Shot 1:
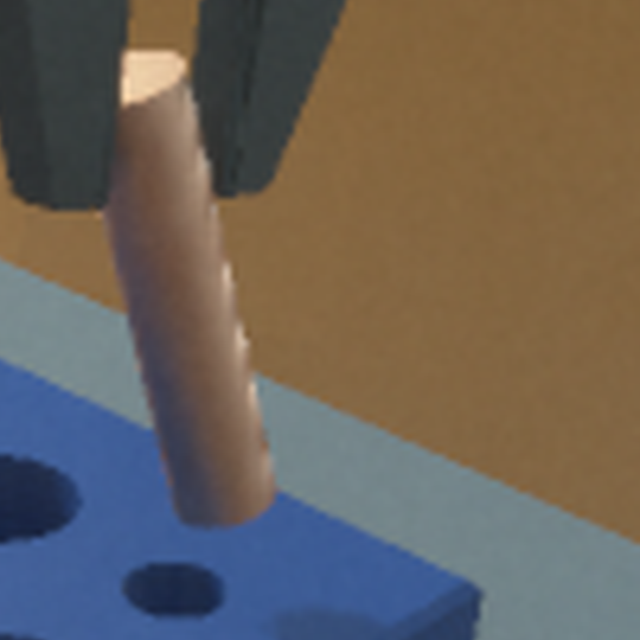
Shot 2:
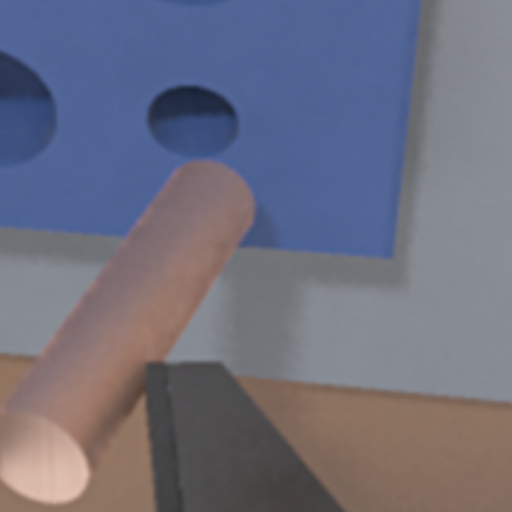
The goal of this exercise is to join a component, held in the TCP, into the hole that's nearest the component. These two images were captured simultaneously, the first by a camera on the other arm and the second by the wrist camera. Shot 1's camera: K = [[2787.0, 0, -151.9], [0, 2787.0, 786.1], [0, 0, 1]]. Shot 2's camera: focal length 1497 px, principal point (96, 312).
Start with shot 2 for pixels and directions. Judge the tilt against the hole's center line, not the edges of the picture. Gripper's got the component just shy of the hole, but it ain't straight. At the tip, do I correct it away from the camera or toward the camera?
Toward
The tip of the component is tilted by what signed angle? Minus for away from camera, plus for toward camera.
-7.6°
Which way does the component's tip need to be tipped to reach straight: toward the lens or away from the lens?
Toward the lens, by 7.6°.
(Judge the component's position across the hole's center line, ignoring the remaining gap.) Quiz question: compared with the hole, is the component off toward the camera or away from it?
Away from it
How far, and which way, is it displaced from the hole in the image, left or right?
3.8 mm right
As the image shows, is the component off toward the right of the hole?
Yes
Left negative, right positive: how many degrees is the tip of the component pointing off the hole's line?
13.9°
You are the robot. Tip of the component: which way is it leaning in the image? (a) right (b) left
a
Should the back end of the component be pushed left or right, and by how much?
Right, 13.9°
